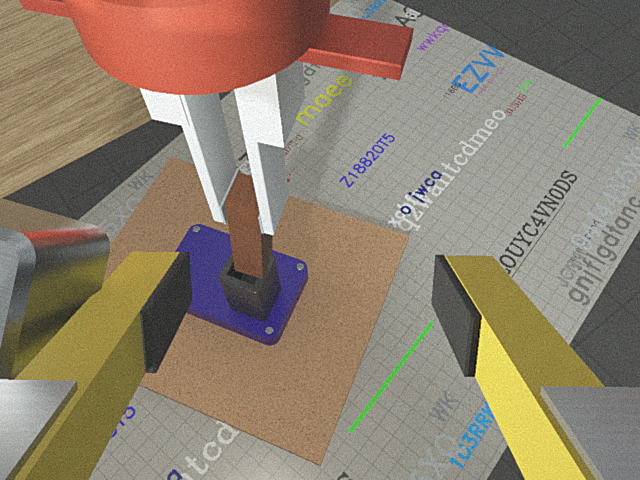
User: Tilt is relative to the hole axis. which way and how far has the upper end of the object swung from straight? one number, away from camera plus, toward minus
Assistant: -3.5°
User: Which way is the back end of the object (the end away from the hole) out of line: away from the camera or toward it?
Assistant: Toward it
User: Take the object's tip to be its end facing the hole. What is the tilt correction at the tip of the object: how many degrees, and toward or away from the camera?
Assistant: 3.5° toward the camera
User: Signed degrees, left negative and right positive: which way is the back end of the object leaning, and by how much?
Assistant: +4.5°
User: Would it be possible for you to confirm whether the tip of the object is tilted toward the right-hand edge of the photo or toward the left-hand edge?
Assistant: It is tilted toward the left-hand edge.
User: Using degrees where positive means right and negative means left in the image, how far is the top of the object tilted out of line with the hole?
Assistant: 4.5°
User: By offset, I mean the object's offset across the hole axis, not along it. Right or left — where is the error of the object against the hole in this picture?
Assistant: Right
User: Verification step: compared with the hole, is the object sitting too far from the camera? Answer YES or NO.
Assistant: NO
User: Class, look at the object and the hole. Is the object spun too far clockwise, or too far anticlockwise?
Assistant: anticlockwise
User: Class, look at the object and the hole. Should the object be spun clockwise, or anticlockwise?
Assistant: clockwise
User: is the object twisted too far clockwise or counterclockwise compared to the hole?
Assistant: counterclockwise
